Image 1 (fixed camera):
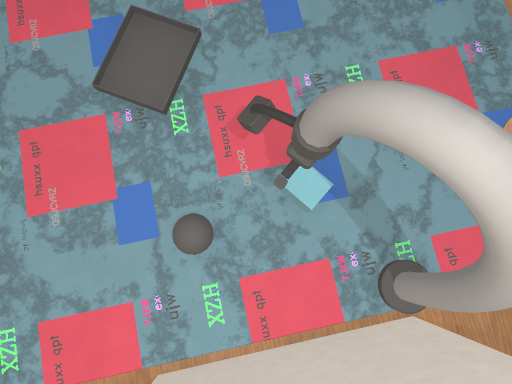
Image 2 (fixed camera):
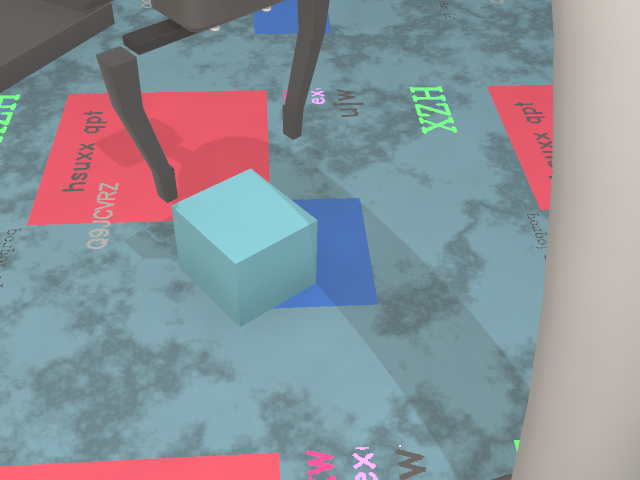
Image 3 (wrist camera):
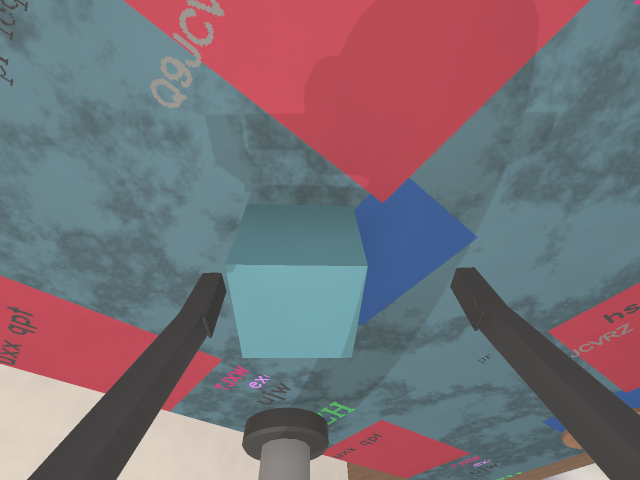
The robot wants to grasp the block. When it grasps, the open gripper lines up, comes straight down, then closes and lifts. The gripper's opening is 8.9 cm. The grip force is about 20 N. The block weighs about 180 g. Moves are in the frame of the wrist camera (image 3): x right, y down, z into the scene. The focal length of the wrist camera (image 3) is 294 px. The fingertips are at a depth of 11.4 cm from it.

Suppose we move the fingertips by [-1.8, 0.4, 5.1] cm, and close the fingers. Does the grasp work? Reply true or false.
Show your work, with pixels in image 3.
Open fingertips: [221, 276] and [379, 273]
Their height above the table: 2.0 cm
Way in: clear.
The fingers overlap it by 3.1 cm from their tips.
Width at the pads: 5.8 cm
Once gripped, the pads press on it head-on.
Weight: about 180 g
Center of mass: [299, 280], 0.1 cm horizontally from the middle of where it's gripped
The pads can hold that.
Answer: true

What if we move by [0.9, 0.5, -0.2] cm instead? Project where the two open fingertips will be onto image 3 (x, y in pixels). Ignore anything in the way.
[246, 297] and [478, 292]

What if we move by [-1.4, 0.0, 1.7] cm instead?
[205, 276] and [405, 272]
